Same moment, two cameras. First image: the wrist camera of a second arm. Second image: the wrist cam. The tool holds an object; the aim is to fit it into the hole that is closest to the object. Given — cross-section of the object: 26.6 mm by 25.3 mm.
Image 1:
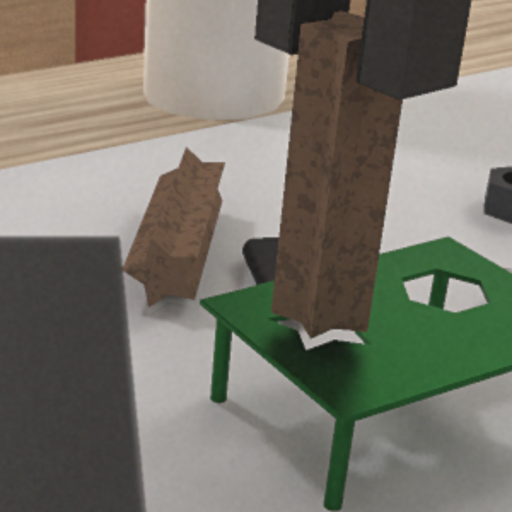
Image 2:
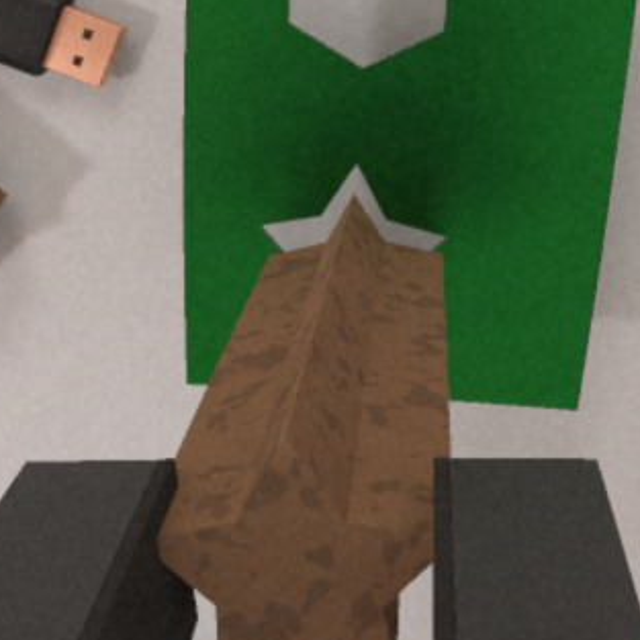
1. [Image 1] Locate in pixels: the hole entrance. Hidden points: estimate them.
(323, 323)
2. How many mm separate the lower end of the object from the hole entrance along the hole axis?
3.9 mm
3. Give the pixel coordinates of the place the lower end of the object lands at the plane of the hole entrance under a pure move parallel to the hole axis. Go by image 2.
(357, 272)
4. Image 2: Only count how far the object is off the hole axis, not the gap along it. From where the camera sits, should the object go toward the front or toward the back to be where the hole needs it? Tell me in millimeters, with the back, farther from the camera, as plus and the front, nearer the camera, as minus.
-1.7 mm
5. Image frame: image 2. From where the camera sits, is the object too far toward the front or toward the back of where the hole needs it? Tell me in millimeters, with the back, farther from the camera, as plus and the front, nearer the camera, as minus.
+1.7 mm
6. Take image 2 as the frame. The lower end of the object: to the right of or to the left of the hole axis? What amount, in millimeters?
right, 1.4 mm
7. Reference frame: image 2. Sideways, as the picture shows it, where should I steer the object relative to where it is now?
Further left
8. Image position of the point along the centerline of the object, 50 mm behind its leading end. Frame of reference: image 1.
(343, 146)
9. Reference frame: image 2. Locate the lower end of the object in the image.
(356, 279)
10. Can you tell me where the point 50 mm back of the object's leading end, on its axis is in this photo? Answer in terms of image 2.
(328, 420)
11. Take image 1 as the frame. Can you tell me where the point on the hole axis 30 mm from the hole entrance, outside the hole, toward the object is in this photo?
(336, 227)
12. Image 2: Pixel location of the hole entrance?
(351, 260)
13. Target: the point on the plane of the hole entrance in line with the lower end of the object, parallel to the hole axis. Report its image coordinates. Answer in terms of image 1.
(320, 327)
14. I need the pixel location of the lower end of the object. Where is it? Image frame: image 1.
(322, 314)
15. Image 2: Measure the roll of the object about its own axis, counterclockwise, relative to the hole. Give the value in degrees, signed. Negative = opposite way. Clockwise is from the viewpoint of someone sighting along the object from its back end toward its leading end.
5
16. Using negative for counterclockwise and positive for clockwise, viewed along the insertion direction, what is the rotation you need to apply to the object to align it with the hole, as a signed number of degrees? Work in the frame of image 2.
+5°
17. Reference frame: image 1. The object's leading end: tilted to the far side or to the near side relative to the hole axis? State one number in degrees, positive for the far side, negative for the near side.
0
